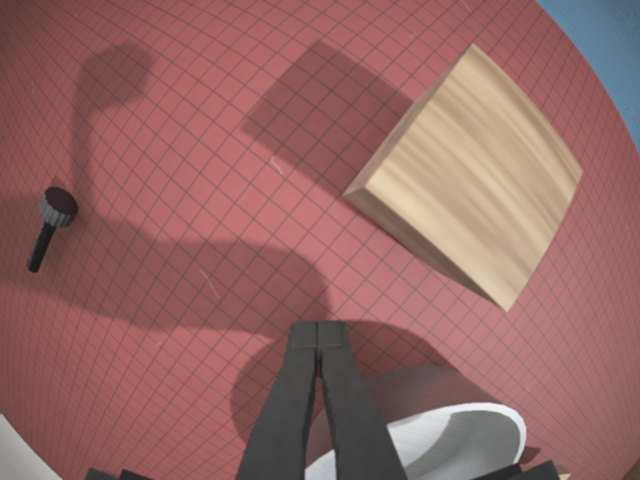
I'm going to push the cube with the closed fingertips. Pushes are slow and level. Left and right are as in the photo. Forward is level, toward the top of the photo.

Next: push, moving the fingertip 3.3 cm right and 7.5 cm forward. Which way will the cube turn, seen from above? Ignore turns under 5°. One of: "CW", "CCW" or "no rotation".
CW

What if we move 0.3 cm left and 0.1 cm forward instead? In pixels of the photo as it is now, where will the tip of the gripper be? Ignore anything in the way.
(310, 335)
